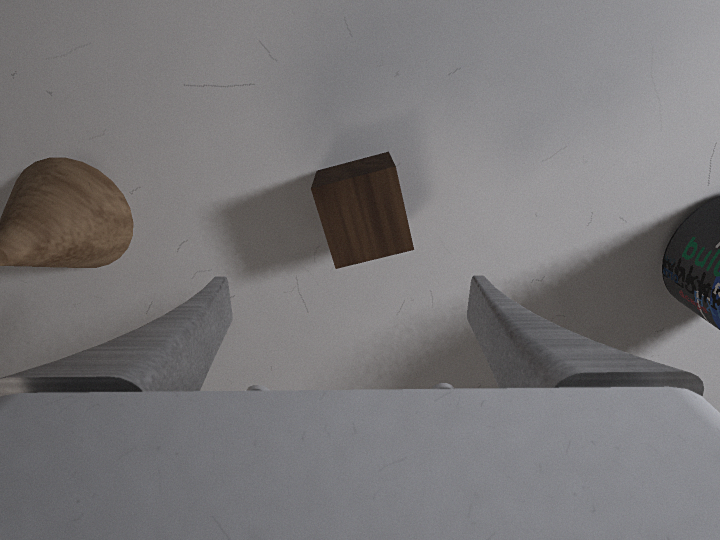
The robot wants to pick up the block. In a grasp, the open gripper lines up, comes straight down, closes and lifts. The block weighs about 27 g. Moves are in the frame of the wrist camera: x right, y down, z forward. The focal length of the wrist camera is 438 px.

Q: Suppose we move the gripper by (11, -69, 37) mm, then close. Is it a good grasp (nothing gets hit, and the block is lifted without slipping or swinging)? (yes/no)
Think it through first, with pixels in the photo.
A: Open fingertips: (282, 128) and (472, 129)
Their height above the table: 17 mm
Way in: clear.
Between the pads: nothing. They close 3 mm to the side of it.
Answer: no

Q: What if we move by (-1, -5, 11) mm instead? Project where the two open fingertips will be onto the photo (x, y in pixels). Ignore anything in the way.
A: (235, 281) and (457, 280)

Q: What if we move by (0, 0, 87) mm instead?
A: (278, 287) and (428, 287)

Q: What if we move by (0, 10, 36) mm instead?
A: (256, 316) and (447, 315)

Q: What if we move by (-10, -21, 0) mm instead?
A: (199, 236) and (438, 235)

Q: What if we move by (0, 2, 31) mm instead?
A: (253, 297) and (449, 296)

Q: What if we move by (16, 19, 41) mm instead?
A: (297, 336) and (482, 334)

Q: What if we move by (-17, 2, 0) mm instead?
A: (178, 304) and (417, 303)
